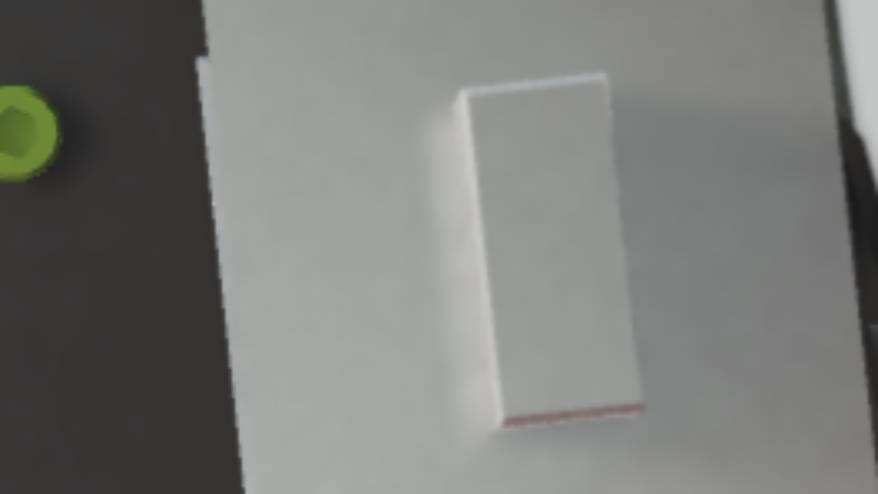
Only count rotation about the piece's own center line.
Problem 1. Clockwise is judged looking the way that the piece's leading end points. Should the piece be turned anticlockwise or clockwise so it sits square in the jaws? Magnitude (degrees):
5° clockwise

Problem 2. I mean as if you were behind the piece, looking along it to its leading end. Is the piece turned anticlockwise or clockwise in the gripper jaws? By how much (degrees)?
5° anticlockwise
